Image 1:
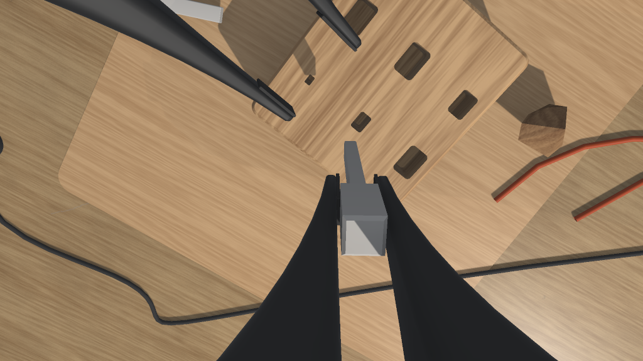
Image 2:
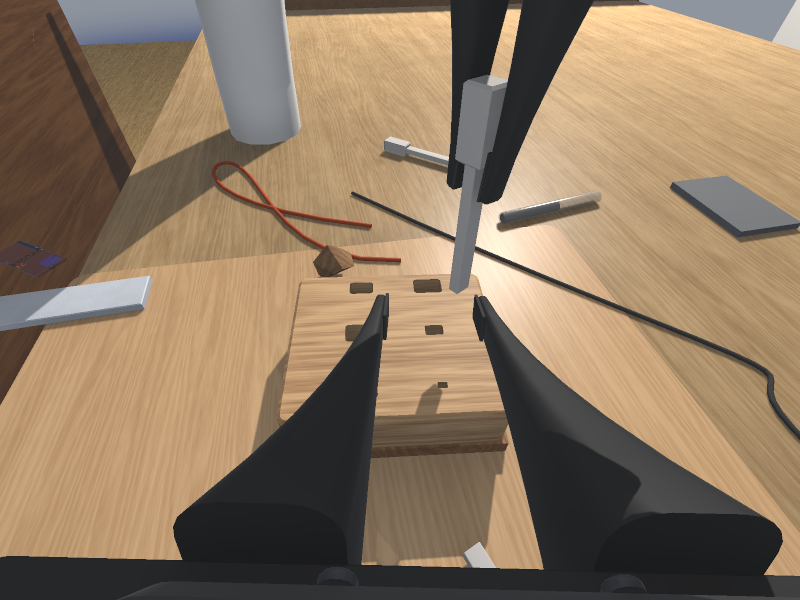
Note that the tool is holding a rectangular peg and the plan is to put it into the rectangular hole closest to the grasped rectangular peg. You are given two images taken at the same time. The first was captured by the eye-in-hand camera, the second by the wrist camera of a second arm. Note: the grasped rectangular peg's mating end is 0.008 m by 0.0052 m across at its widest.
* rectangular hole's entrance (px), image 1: [361, 122]
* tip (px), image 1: [350, 150]
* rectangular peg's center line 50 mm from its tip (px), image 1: [356, 189]
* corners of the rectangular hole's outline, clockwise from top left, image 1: [362, 110], [372, 118], [359, 133], [350, 125]
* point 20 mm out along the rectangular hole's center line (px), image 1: [362, 129]
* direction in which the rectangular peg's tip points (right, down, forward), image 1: [0.02, -0.32, 0.95]
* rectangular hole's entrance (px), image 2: [434, 329]
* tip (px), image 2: [458, 287]
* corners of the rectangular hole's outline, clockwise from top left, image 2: [424, 325], [442, 324], [444, 334], [425, 335]
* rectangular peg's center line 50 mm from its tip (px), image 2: [474, 185]
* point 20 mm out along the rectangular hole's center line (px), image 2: [437, 302]
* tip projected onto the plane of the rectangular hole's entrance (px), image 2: [451, 328]
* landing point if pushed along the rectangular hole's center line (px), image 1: [349, 136]

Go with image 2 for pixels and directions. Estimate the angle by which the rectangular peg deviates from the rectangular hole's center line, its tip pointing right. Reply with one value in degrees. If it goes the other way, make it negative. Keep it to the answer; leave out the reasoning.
+1

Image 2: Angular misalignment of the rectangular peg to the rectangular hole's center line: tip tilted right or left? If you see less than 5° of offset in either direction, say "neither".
neither

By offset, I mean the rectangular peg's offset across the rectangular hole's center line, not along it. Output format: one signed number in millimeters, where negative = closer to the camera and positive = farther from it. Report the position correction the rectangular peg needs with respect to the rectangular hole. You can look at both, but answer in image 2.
-2.6

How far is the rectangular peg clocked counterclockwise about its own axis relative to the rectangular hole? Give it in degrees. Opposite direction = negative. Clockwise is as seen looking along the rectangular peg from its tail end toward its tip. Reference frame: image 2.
+38

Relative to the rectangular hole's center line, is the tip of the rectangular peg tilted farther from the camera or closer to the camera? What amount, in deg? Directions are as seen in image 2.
closer, 3°

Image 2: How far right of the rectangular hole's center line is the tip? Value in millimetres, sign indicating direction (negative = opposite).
+8.7

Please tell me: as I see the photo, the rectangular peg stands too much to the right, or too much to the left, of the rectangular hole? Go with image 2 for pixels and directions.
Too much to the right

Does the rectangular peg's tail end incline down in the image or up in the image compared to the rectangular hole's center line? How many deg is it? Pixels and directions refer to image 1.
down, 2°

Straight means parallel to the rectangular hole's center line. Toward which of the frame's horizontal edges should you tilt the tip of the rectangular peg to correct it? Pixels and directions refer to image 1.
Toward the bottom edge
